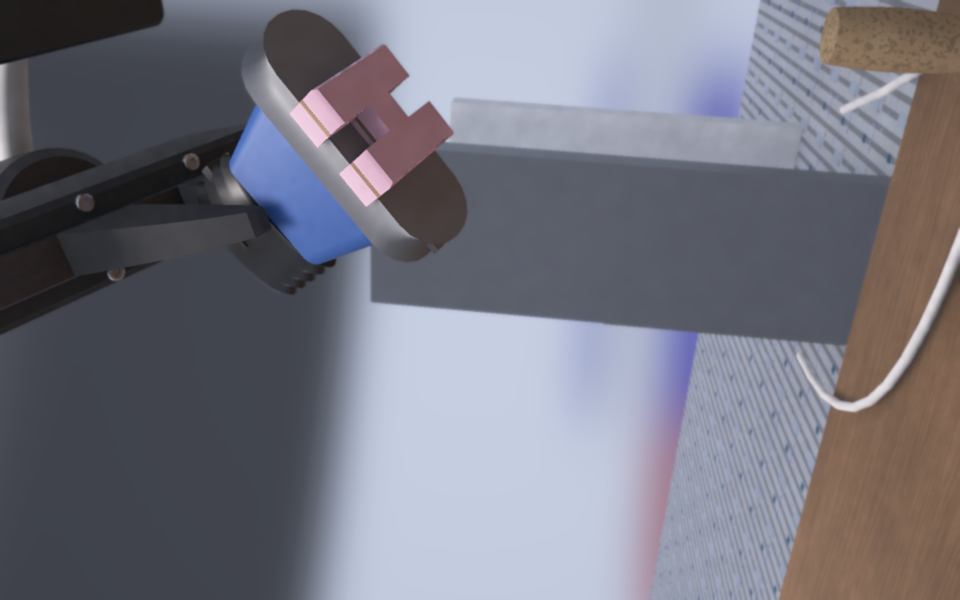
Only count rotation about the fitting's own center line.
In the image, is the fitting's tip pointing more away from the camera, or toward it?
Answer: Toward

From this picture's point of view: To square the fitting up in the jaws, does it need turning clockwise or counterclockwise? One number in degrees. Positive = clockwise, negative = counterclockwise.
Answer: 11

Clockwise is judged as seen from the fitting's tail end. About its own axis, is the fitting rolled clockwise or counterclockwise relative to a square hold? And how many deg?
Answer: Clockwise, 11 deg

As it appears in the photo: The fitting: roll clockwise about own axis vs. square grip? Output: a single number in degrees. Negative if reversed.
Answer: -11

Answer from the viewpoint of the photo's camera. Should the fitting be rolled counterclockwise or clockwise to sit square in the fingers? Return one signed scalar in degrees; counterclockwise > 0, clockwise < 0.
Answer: -11
